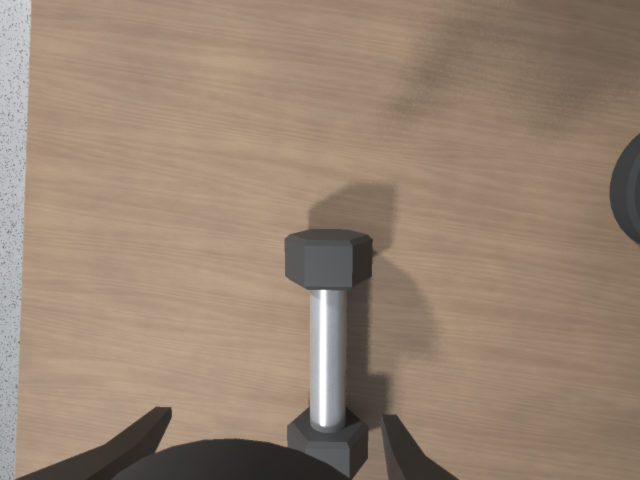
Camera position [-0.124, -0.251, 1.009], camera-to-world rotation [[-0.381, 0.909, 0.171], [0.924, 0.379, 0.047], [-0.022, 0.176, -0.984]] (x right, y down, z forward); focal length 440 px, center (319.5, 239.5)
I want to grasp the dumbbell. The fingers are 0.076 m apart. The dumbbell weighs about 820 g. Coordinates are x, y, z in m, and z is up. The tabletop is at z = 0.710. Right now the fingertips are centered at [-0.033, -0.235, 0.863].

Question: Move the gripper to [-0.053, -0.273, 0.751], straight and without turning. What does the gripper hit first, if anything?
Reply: The dumbbell
